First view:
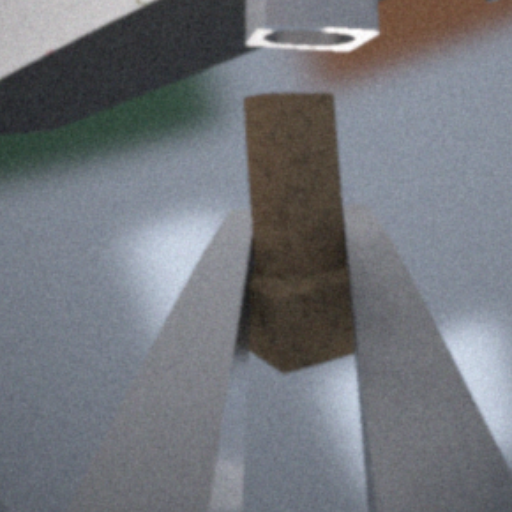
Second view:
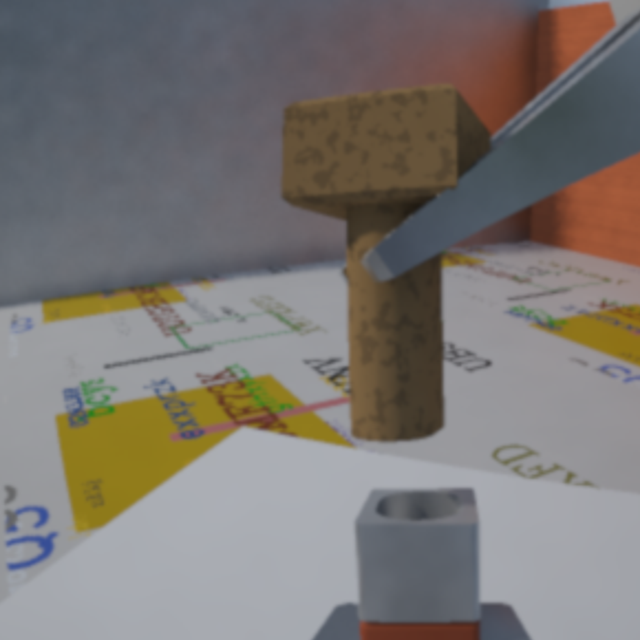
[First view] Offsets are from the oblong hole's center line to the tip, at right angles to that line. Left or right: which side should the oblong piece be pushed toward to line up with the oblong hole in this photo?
right
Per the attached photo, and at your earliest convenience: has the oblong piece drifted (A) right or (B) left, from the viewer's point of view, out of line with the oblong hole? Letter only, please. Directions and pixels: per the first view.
B
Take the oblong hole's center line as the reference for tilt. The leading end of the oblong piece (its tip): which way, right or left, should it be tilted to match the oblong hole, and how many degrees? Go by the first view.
Right, 3.2°
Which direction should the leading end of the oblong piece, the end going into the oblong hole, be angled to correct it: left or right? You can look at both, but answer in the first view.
right
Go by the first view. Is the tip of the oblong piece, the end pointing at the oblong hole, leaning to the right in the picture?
No
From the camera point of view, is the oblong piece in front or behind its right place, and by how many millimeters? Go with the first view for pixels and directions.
Behind, 2 mm
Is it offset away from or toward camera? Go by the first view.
Away
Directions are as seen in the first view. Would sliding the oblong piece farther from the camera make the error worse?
Yes
